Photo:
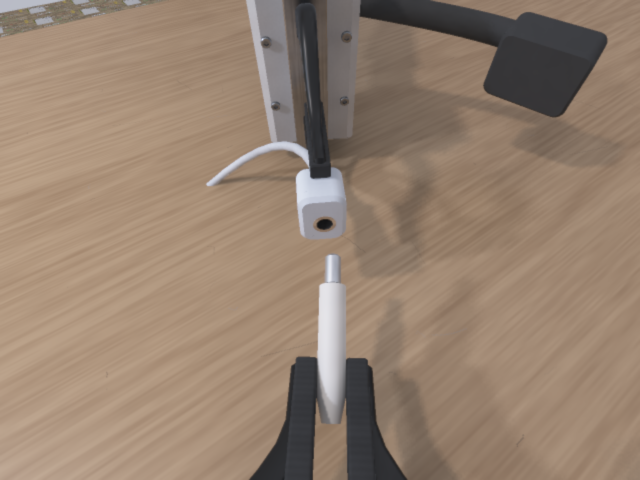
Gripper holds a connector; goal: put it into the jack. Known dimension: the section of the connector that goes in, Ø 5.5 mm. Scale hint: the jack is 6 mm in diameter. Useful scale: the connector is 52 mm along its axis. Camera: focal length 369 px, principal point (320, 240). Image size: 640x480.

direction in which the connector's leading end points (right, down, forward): [0.03, -0.92, 0.40]
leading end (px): (333, 255)
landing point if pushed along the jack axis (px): (329, 229)

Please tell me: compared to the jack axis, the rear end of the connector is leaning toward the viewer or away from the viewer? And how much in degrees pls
away, 15 deg

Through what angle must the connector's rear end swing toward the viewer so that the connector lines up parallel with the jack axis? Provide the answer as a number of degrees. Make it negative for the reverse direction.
15

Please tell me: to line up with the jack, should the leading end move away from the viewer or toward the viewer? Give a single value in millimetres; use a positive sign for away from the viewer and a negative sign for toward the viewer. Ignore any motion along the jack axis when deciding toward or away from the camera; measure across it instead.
-3

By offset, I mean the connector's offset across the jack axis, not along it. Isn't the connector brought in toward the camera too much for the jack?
No
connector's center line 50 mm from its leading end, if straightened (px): (351, 409)
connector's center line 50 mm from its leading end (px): (330, 416)
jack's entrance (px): (324, 224)

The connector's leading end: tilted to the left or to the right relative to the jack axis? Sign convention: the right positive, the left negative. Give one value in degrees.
7
